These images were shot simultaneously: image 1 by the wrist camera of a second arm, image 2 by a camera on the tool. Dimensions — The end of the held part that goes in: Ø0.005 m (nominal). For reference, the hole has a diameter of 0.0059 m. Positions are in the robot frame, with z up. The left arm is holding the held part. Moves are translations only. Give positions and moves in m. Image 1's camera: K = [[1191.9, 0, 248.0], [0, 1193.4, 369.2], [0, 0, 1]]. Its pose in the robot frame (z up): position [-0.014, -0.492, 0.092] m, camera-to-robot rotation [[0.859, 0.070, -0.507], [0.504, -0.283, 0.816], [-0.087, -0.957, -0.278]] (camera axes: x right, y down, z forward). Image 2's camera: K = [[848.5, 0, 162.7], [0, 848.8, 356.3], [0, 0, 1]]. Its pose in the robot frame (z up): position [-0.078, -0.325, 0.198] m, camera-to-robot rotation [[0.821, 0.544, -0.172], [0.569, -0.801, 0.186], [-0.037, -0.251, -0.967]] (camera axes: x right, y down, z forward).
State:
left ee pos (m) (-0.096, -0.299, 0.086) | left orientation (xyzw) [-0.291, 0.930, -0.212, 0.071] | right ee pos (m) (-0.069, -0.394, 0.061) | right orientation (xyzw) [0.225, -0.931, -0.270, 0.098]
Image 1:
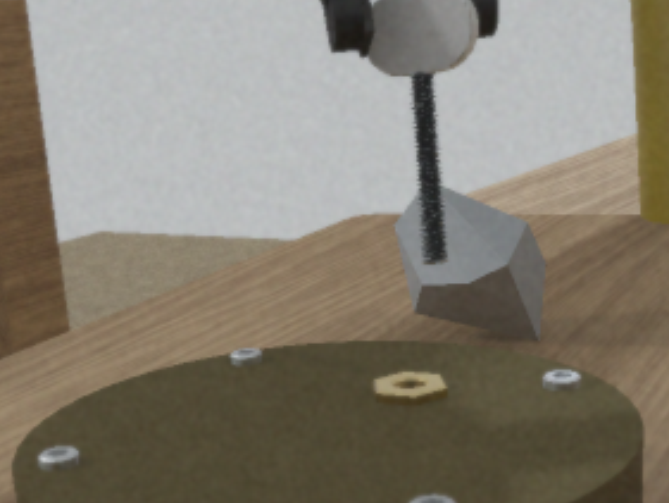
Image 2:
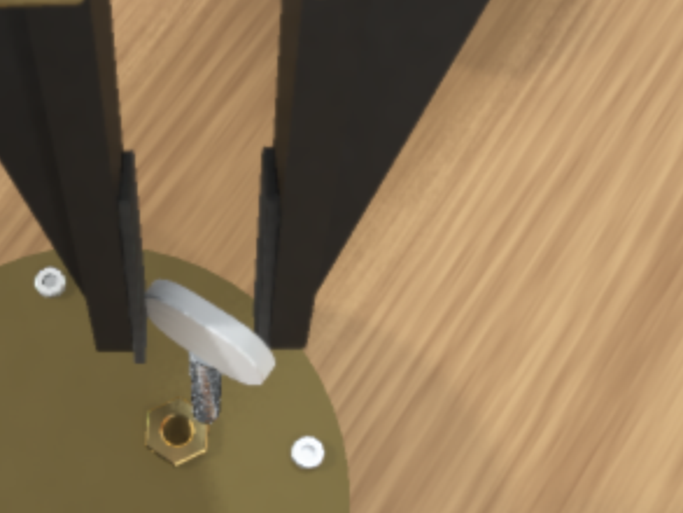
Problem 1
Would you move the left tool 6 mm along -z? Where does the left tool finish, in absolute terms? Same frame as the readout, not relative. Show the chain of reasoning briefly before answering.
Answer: Now at (-0.096, -0.299, 0.086)
Move by (0.000, 0.000, -0.006)
x: -0.096 + 0.000 = -0.096
y: -0.299 + 0.000 = -0.299
z: 0.086 - 0.006 = 0.080
So: (-0.096, -0.299, 0.080)

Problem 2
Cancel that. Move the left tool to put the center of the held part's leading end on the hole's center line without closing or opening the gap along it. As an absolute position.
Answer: (-0.101, -0.302, 0.086)
